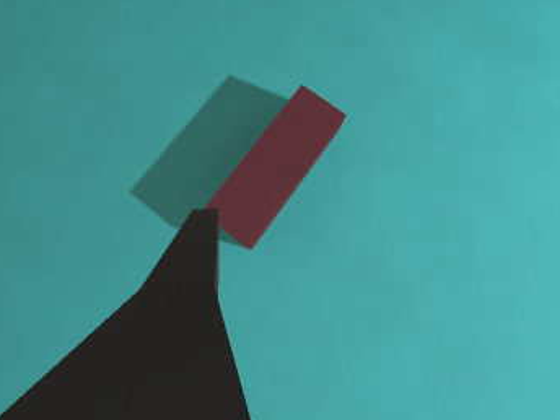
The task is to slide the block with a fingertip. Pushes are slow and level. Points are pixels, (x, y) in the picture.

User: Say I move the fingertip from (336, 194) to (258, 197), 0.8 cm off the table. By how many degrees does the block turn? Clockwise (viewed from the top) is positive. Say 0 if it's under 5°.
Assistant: 22
